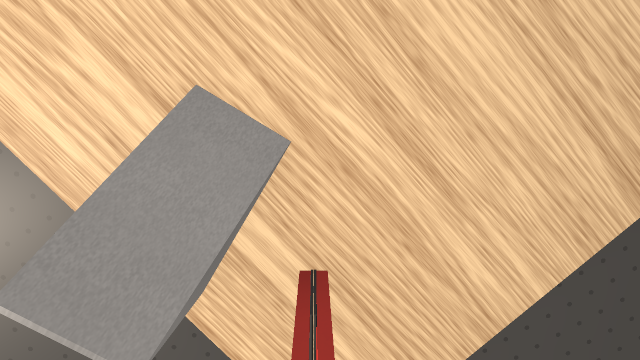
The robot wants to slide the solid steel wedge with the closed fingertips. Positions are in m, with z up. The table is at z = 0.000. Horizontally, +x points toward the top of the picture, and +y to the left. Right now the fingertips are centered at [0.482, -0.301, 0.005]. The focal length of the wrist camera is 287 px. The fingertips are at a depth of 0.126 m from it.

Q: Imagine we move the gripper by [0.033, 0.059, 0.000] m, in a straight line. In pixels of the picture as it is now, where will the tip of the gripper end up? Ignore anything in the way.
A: [172, 218]

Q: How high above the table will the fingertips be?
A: 0.005 m

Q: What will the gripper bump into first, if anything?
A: The solid steel wedge

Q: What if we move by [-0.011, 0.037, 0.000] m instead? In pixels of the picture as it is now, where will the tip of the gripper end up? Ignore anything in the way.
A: [230, 316]
